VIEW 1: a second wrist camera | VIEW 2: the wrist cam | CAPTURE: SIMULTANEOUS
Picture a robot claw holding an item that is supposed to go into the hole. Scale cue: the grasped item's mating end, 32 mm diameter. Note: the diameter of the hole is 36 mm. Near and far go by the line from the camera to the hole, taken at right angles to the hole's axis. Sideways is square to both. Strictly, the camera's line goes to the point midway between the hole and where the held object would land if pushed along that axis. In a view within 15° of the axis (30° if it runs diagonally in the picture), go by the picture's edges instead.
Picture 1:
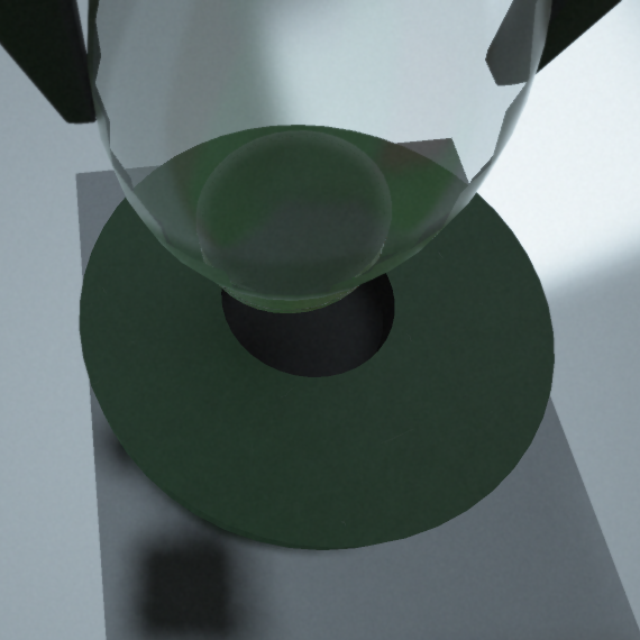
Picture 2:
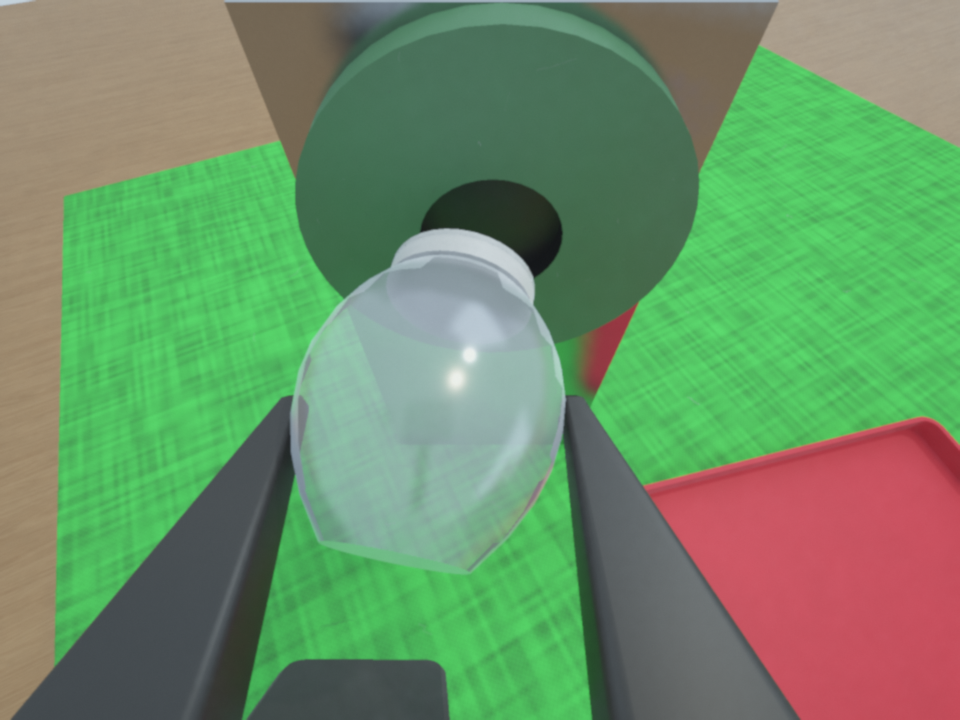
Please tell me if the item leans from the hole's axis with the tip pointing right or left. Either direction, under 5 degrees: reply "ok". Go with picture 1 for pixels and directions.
right

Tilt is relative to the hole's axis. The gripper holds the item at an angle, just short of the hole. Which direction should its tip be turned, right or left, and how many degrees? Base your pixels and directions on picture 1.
Left, 7 degrees

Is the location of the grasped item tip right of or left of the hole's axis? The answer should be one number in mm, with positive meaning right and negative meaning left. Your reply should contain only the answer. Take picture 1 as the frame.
-7.0

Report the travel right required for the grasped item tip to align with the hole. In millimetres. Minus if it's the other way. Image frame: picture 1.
7.0

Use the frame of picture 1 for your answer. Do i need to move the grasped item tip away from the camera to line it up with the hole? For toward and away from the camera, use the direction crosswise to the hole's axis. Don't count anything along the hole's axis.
no

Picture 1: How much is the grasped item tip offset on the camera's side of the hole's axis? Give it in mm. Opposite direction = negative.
-0.6

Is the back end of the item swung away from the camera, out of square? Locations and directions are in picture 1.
No

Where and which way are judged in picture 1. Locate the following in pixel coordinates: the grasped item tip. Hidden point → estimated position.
(289,242)

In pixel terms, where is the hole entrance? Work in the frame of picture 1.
(307,297)

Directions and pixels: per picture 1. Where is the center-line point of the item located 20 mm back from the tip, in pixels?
(293,165)

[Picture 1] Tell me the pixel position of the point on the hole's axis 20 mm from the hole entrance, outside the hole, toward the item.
(334,235)

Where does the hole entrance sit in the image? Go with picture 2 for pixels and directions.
(491,242)

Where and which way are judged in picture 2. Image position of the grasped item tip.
(466,270)

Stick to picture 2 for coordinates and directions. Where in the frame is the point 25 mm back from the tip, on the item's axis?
(443,364)

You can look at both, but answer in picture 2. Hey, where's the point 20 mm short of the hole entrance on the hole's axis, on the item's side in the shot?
(492,302)

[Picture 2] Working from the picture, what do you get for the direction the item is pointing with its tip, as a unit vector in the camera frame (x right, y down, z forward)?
[0.17, -0.85, 0.50]

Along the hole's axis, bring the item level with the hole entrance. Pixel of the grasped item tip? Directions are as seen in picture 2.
(467,230)

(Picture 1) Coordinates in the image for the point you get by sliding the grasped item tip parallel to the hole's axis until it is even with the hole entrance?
(276,283)
